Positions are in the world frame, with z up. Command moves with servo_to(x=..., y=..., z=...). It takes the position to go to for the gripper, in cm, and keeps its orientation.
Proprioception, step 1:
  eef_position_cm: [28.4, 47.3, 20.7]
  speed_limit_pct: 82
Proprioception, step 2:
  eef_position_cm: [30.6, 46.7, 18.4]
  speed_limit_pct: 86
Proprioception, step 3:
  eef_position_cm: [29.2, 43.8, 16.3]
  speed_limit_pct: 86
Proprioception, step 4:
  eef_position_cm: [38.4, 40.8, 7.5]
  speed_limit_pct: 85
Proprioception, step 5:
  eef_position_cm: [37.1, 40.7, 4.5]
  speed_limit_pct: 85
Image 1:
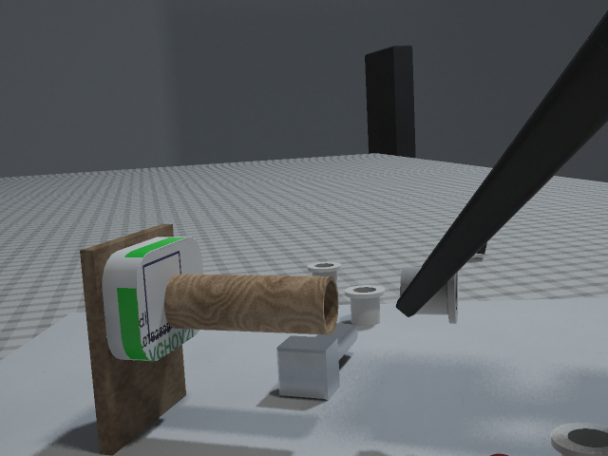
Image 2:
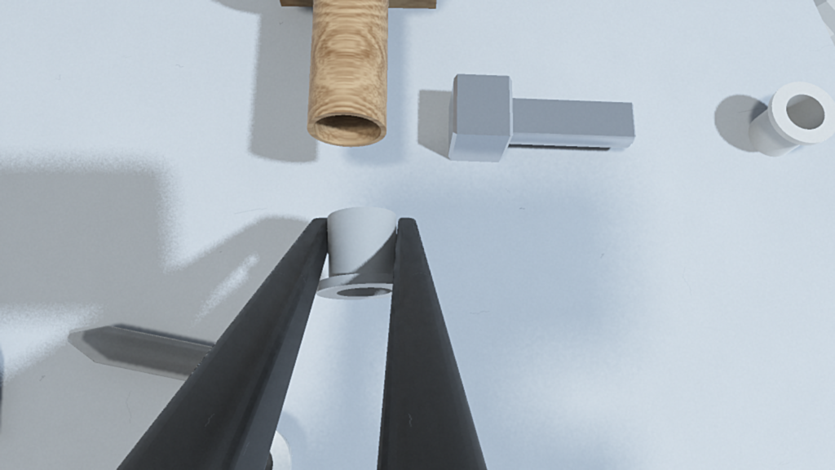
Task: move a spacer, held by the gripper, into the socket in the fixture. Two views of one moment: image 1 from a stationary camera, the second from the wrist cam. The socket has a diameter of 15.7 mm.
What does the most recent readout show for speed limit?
85%

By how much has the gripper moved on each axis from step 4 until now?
[-1.3, -0.1, -3.0]

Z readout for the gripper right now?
4.5 cm
